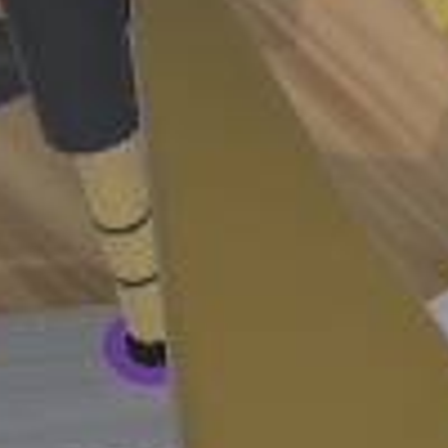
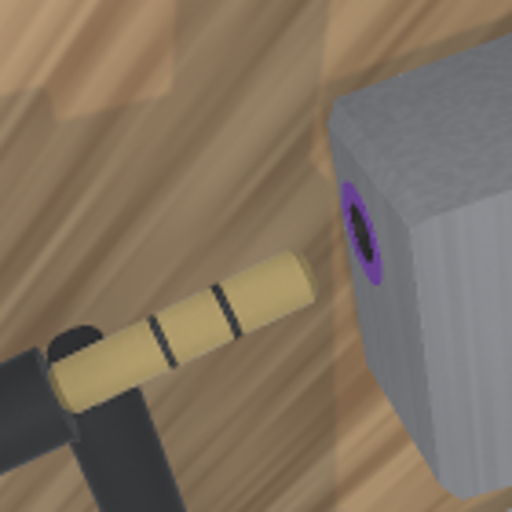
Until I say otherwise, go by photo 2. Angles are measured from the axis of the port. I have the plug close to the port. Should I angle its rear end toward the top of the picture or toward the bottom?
Top
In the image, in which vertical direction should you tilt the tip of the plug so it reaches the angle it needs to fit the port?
Down
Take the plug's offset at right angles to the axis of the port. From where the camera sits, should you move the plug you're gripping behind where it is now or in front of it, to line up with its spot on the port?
Behind
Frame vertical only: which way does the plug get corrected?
Toward the top
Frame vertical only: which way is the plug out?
Toward the bottom
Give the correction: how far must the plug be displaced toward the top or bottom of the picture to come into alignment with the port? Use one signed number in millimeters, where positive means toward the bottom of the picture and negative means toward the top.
-2.1 mm
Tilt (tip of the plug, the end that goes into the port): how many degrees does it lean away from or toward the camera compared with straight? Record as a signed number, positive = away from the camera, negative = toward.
-2°
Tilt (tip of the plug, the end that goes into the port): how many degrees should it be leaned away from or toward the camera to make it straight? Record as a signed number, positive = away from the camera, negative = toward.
2°
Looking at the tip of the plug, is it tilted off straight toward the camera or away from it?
Toward
